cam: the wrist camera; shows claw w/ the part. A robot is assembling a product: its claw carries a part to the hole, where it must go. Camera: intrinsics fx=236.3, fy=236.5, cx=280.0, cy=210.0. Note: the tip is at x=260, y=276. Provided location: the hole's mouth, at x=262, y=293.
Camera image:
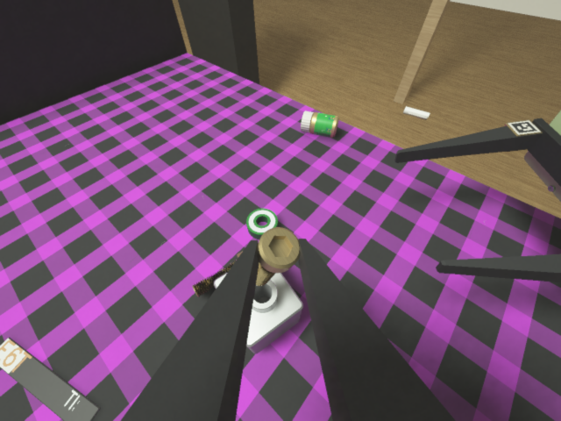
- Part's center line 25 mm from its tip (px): x=268, y=264
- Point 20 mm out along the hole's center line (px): x=259, y=282
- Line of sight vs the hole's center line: 17.4°
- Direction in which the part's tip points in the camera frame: [-0.24, 0.48, 0.85]
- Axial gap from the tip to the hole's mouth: 17.5 mm
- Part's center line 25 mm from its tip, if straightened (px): x=256, y=259
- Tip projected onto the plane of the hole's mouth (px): x=262, y=285
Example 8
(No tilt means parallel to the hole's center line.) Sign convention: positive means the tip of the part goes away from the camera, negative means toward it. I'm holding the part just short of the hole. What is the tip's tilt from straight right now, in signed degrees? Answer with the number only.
10.1
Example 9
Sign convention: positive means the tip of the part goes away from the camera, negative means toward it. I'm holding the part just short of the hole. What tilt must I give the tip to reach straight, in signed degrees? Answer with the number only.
-10.1
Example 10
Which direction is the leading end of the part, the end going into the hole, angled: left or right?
left
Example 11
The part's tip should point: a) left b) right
b
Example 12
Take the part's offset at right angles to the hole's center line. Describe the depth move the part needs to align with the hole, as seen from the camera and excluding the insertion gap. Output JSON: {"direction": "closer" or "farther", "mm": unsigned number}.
{"direction": "closer", "mm": 4.7}
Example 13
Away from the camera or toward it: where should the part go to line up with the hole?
Toward it
